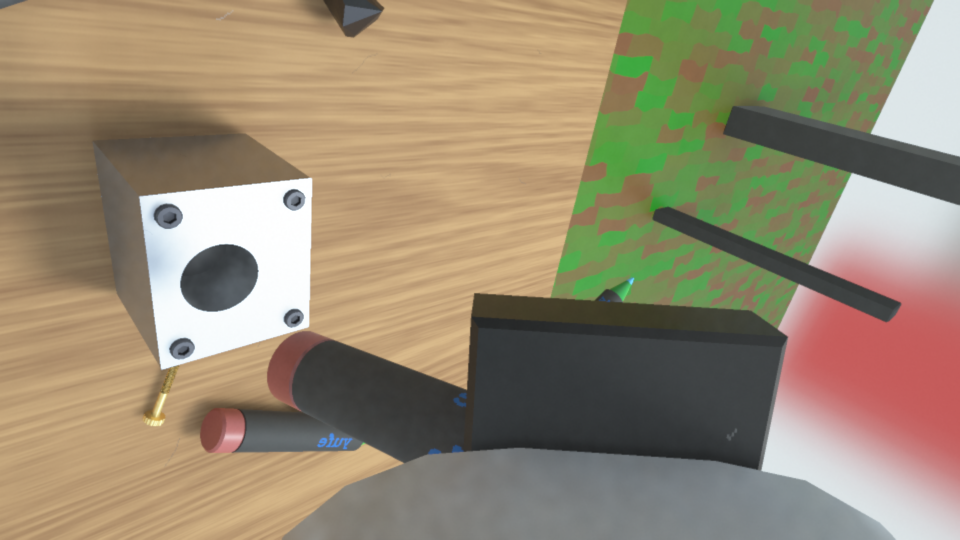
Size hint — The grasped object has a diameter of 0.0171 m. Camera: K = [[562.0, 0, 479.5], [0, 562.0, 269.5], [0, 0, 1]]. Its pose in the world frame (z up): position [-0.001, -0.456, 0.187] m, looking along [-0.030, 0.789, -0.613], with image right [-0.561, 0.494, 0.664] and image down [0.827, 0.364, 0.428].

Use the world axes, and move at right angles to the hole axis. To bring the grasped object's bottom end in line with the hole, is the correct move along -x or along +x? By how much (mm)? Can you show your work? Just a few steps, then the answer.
Move right ≈ 0.1 mm, along [-0.92, 0.39, 0.00]
Move to the far side ≈ -3.6 mm, along [0.39, 0.92, 0.00]
x: 0.1 × -0.92 + -3.6 × 0.39 = -1.5 mm
Answer: 1.5 mm -x
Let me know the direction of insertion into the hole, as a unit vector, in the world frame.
[0.00, 0.00, -1.00]
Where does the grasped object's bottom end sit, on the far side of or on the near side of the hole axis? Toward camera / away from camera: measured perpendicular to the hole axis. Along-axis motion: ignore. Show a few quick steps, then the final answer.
Leading end at [296, 365], hole at [221, 278]
Gap along the axis ≈ 41.1 mm
Pushed straight in, it lands at [228, 287]
Its miss has a component of 11.0 px to the far side
Scale that way ≈ 3.08 px/mm
Offset = 11.0 / 3.08 = 3.6 mm
Answer: far side
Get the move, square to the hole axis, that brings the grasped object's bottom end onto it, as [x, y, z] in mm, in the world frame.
[-1.5, -3.3, 0.0]
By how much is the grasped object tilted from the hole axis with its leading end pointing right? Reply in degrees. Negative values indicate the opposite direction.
-16
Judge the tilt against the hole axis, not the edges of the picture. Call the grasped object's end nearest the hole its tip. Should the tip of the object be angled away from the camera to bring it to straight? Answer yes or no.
no
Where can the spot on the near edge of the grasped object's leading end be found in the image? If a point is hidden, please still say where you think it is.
[278, 346]
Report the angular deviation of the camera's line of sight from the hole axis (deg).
34
